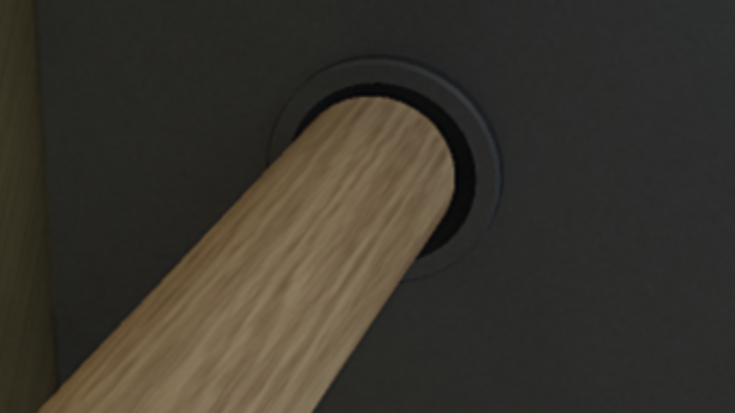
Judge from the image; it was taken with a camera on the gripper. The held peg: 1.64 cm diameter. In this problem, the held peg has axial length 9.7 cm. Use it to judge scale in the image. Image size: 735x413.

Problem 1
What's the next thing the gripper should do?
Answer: It's lined up and straight, so push it straight in.
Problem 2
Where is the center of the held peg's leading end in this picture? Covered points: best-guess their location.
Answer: (380, 166)
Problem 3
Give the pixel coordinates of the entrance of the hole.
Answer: (381, 173)
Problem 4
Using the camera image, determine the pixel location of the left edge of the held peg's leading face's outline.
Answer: (322, 164)
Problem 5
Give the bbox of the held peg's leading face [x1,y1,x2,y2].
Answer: [322, 109, 439, 221]
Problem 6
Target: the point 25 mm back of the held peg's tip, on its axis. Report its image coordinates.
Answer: (304, 262)
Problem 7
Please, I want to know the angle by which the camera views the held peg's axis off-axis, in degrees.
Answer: 26
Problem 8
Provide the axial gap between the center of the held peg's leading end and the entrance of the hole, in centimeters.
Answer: 0.02
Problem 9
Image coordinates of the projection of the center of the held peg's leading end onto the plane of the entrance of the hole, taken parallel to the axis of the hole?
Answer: (381, 165)
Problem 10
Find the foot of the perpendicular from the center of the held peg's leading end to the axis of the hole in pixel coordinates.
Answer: (381, 174)
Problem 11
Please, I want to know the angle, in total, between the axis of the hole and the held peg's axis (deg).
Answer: 0
